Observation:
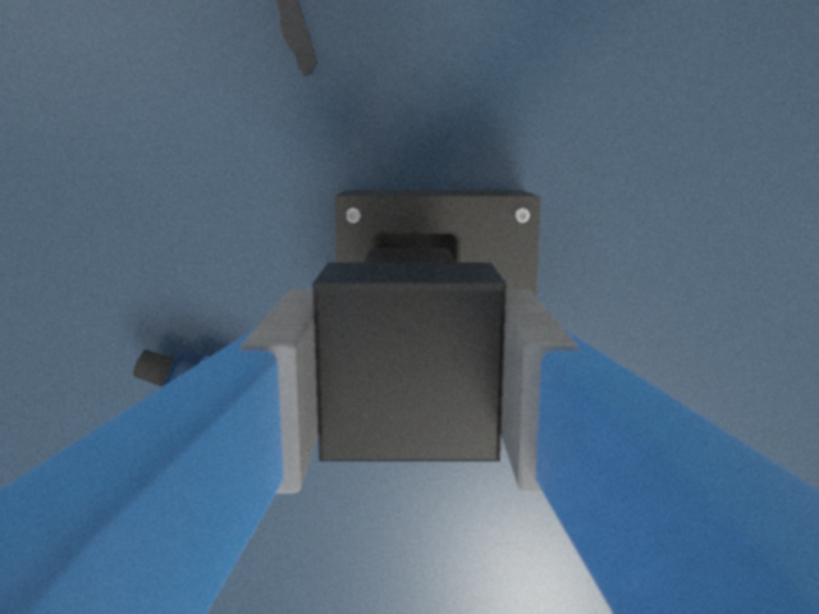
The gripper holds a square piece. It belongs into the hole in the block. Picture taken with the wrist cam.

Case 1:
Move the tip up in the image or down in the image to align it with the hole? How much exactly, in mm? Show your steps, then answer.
Tip at (409, 287), hole at (416, 274)
Gap along the axis ≈ 11.6 mm
Pushed straight in, it lands at (409, 279)
Its miss has a component of 5.1 px down in the image
Scale that way ≈ 3.18 px/mm
Offset = 5.1 / 3.18 = 1.6 mm
Final answer: up, 1.6 mm
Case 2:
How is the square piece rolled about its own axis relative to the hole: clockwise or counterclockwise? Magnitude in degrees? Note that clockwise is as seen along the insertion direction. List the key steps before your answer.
Across its tip, its midline runs from (372, 287) to (446, 287)
Matched to the hole, that would run from (372, 287) to (446, 287)
So it's rolled about 0°
Final answer: 0°
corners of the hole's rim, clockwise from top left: (374, 233), (457, 233), (456, 314), (375, 314)
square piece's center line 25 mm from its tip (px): (409, 307)
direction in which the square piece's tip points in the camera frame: [0.00, -0.23, 0.97]
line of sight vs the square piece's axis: 12°
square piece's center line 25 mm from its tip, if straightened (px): (409, 307)
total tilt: 0°
